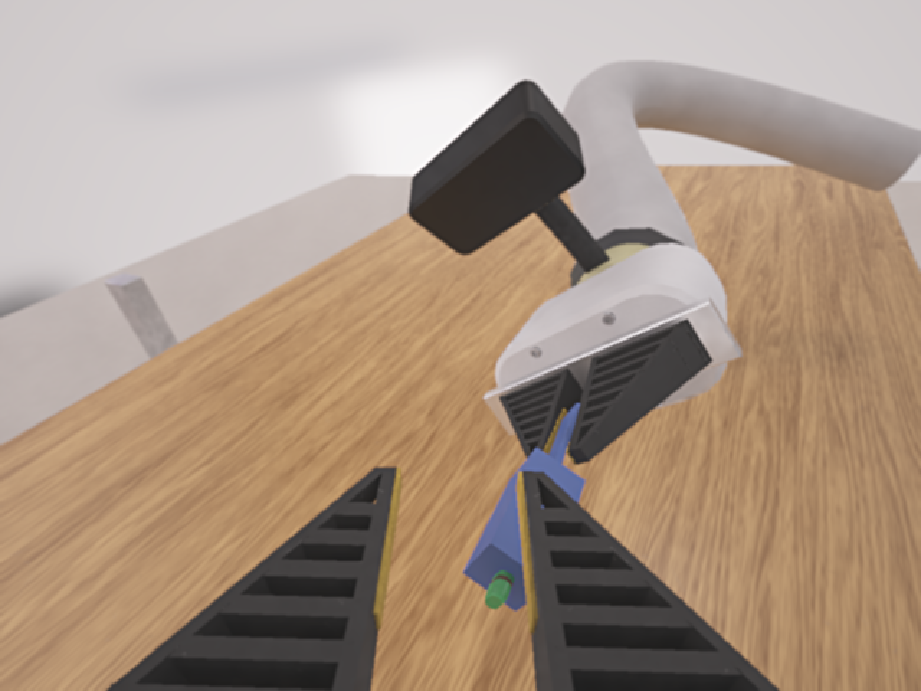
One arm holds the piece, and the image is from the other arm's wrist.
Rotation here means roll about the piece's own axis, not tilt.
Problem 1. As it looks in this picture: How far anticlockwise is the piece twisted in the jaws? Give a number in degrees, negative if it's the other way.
27
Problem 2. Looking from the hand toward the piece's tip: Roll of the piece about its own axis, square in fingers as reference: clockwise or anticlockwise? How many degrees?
clockwise, 27°
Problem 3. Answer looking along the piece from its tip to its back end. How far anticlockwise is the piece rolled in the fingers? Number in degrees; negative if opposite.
27
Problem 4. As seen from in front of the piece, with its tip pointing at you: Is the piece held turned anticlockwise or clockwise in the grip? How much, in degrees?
anticlockwise, 27°
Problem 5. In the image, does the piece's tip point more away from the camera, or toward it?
toward
